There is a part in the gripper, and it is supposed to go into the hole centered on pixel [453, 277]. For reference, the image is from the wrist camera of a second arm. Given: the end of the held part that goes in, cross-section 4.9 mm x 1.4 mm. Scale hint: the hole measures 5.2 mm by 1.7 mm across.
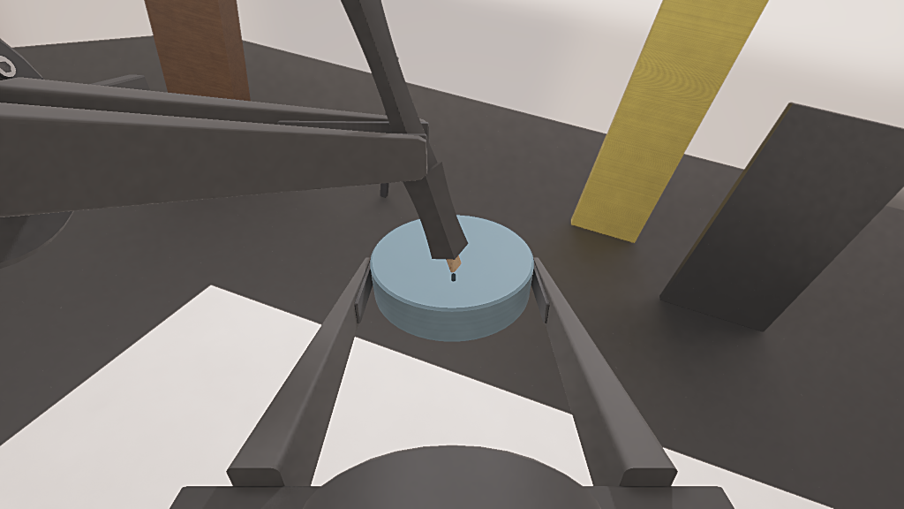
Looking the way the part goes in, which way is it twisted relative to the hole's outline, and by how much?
Clockwise, 29°
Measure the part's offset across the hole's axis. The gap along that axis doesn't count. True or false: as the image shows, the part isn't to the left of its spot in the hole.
True
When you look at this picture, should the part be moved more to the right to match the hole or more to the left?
left
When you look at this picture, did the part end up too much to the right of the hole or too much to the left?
right
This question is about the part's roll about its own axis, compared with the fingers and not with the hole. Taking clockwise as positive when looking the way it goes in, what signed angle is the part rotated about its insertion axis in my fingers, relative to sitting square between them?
28°
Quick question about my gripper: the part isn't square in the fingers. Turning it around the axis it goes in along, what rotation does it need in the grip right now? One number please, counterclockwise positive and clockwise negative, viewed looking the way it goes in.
28°
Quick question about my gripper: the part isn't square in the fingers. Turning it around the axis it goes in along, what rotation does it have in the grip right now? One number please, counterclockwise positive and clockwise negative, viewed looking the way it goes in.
-28°
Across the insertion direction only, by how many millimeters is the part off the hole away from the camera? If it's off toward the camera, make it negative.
-33.2 mm
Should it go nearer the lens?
No
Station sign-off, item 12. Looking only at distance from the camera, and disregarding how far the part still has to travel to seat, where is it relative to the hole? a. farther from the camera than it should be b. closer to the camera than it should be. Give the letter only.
b
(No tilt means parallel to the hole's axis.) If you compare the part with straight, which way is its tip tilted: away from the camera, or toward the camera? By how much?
Toward the camera, 6 degrees
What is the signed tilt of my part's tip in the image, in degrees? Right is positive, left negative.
17°
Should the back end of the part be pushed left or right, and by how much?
Right, 17°
